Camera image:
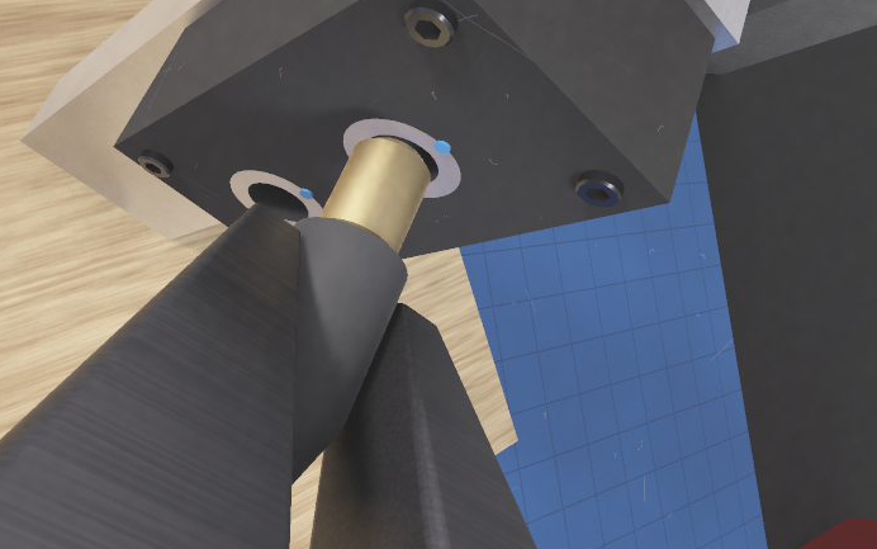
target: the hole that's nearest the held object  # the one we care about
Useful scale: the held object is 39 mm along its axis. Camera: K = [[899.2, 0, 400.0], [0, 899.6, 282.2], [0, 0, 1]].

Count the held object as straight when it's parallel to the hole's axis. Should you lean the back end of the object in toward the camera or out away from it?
away
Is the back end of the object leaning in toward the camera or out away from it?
toward
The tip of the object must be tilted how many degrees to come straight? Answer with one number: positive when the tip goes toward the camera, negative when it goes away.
+2.0°
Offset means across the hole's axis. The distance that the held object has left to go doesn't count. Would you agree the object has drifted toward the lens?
Yes
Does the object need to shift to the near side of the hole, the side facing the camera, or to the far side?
far
